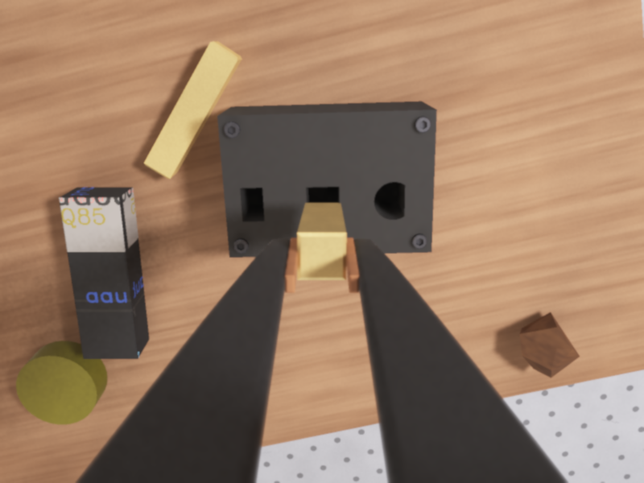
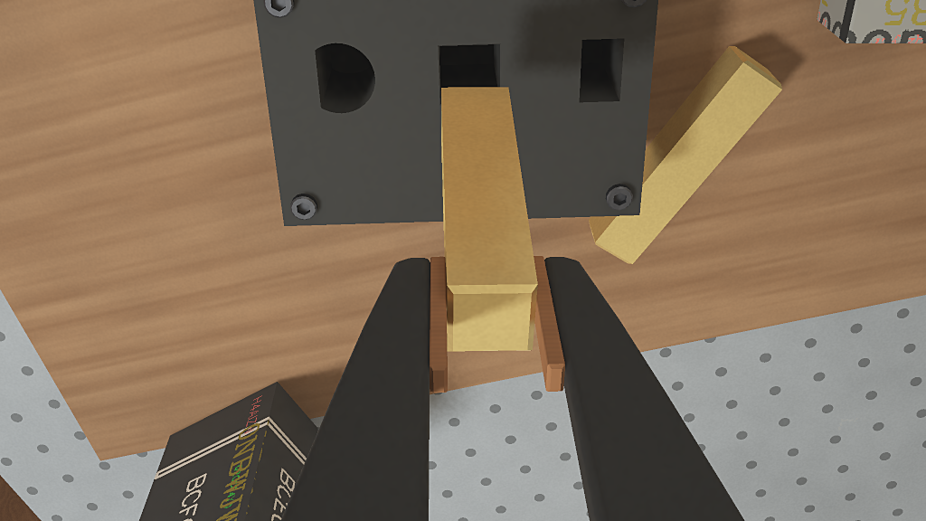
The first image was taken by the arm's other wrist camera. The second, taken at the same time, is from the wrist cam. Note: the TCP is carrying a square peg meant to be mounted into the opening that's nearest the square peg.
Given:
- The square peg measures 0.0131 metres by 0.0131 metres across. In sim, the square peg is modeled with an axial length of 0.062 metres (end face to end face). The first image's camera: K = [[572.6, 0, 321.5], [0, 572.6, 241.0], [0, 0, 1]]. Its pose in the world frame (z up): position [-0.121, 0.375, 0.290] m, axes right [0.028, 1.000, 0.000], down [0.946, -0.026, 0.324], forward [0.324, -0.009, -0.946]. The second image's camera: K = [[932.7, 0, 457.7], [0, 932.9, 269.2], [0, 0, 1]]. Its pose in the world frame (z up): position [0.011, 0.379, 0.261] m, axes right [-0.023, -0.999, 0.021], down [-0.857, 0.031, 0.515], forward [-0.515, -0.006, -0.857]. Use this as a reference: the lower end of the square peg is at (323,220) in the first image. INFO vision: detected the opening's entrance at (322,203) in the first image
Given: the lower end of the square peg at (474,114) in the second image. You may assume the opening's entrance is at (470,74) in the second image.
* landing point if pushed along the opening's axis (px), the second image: (470,74)

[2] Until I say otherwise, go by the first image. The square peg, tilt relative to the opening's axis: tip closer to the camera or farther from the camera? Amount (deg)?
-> 8° farther

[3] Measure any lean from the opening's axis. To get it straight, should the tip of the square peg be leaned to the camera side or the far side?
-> Lean it 8° to the camera side.

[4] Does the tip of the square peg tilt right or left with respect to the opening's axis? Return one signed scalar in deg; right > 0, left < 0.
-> 0
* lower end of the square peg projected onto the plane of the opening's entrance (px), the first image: (322,203)
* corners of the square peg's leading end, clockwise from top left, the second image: (445,89), (503,89), (501,139), (445,139)
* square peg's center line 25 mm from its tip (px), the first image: (322,232)

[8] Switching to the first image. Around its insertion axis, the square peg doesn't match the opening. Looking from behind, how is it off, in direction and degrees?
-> Clockwise by 2°

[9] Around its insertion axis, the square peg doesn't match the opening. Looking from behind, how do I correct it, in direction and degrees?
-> Counter-clockwise by 2°
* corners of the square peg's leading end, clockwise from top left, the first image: (307,205), (338,205), (338,235), (308,234)

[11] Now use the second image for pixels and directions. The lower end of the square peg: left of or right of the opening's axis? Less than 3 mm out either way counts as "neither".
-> neither
